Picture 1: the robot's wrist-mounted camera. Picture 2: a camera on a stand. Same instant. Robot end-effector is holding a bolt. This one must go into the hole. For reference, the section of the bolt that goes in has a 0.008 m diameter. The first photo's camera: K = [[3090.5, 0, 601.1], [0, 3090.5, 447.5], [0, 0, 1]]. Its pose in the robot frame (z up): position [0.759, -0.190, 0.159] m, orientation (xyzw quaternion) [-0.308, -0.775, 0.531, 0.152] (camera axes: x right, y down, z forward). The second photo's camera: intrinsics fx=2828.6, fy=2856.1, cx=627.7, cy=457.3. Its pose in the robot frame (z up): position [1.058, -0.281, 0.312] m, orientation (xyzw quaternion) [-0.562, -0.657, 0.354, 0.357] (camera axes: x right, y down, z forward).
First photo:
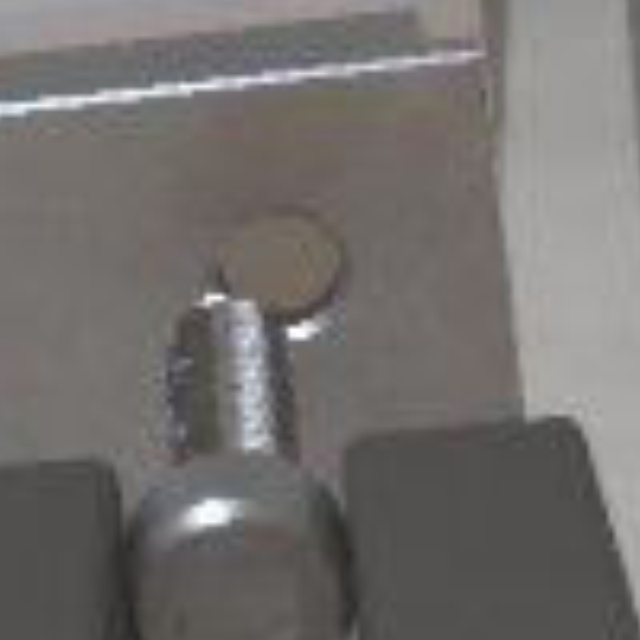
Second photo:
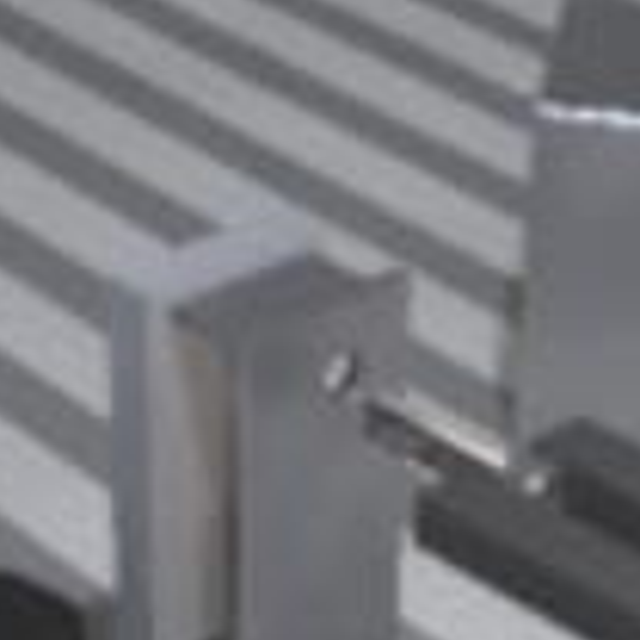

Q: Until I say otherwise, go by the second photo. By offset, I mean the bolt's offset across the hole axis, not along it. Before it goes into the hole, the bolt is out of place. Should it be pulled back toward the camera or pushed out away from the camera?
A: Pushed out

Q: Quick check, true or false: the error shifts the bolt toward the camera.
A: True

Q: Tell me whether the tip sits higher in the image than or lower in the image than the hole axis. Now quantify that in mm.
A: Lower, 3.0 mm

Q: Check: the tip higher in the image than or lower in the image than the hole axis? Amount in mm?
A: Lower, 3.0 mm

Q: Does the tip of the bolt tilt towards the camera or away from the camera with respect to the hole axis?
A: Towards

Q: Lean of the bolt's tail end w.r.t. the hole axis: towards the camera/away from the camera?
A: Away
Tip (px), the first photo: (229, 347)
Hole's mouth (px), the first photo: (279, 274)
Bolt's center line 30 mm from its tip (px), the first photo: (237, 553)
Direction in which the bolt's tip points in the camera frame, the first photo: [-0.12, -0.41, 0.90]
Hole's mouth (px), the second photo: (346, 377)
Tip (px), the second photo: (374, 412)
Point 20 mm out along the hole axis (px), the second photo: (434, 422)
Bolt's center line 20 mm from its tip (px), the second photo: (465, 461)
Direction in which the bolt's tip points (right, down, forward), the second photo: [-0.77, -0.39, 0.51]
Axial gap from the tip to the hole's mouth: 9.9 mm
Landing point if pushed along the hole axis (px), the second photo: (331, 390)
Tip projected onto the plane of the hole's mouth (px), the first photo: (230, 295)

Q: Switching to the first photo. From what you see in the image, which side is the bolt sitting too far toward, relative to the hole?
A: The left
